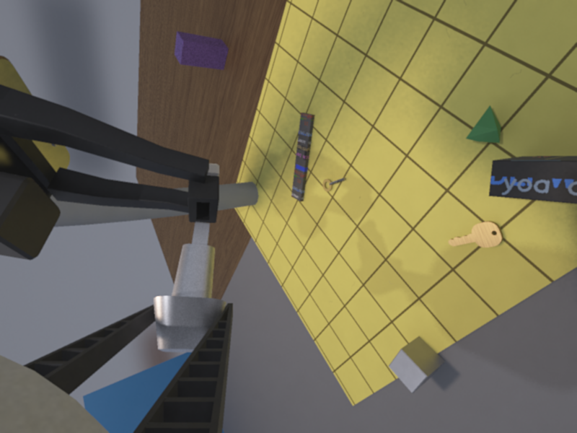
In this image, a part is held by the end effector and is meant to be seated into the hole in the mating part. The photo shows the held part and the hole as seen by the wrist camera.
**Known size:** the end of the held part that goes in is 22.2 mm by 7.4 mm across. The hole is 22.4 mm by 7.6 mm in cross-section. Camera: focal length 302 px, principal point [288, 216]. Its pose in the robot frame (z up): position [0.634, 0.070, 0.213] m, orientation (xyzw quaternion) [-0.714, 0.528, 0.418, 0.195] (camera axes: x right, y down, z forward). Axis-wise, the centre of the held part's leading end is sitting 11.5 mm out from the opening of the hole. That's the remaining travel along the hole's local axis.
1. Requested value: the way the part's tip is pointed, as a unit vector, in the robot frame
[0.65, 0.65, -0.40]

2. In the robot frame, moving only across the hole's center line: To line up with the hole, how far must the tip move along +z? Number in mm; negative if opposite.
-0.1

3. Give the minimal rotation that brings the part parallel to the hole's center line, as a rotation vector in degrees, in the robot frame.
[4, -3, 2]

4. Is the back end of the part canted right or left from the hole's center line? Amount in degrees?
left, 6°

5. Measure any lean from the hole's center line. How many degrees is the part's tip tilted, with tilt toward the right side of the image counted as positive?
6°

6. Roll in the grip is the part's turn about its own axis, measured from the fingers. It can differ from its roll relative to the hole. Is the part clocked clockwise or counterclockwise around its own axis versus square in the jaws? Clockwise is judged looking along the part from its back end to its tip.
clockwise

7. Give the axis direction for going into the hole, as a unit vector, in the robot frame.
[0.65, 0.69, -0.32]

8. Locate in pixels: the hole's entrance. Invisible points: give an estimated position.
[203, 211]

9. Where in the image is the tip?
[202, 230]

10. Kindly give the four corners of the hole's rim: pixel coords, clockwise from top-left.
[196, 202], [210, 202], [209, 220], [196, 219]

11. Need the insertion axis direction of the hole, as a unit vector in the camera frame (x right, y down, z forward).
[-0.09, -0.90, 0.43]

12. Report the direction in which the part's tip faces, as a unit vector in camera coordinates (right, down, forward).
[0.00, -0.90, 0.45]

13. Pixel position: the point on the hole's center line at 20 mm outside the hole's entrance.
[202, 244]

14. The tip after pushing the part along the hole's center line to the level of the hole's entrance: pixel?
[202, 211]

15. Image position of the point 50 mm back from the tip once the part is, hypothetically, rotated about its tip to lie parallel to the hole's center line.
[199, 325]
